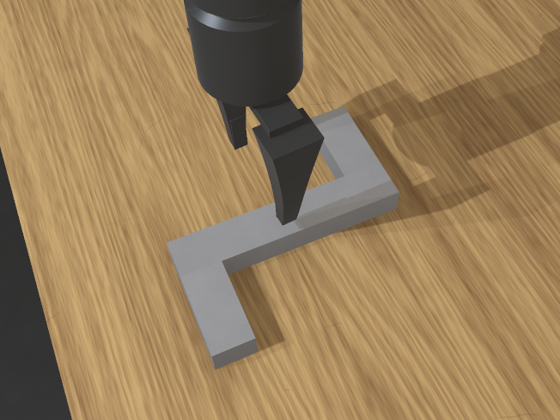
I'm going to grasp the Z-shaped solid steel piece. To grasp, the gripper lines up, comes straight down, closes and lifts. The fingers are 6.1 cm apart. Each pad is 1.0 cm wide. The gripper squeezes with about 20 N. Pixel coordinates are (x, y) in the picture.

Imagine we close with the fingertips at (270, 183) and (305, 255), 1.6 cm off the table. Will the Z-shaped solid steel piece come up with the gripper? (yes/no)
yes
